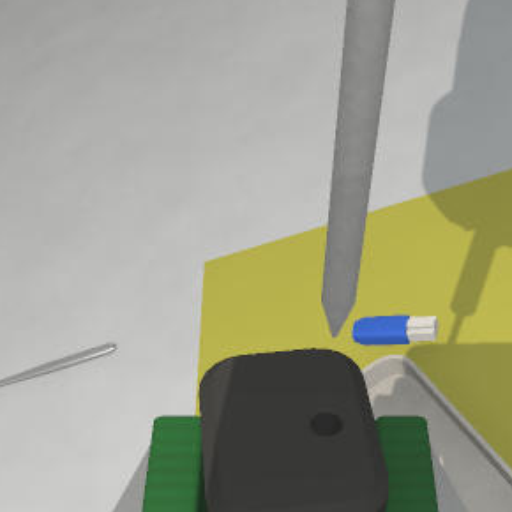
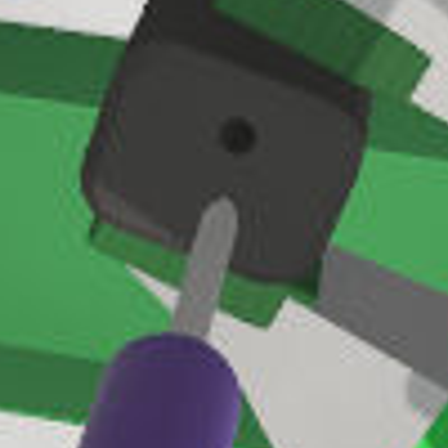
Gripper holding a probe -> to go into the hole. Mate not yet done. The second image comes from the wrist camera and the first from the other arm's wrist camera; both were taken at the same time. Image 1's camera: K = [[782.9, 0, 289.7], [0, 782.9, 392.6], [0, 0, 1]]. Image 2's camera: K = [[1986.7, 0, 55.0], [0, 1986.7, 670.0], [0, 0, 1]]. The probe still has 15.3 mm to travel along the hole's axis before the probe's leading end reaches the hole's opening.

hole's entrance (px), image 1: (326, 422)
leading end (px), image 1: (334, 336)
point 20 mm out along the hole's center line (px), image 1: (332, 297)
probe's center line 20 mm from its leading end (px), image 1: (352, 168)
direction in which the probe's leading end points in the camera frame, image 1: [-0.03, 0.65, 0.76]
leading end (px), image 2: (225, 199)
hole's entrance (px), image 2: (236, 137)
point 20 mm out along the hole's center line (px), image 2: (211, 219)
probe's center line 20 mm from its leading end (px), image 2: (201, 285)
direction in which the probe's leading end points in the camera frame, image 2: [0.17, -0.56, 0.81]
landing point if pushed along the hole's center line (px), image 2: (244, 138)
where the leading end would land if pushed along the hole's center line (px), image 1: (329, 426)

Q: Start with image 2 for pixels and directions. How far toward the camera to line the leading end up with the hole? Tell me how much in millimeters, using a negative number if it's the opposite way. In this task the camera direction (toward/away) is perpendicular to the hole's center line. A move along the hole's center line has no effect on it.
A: -0.2

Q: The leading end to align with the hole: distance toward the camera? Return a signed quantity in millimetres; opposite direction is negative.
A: -0.2

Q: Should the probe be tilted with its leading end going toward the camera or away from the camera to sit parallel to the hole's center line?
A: toward

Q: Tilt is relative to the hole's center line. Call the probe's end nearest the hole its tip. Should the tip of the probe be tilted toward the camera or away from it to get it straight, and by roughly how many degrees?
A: Toward the camera, 2°
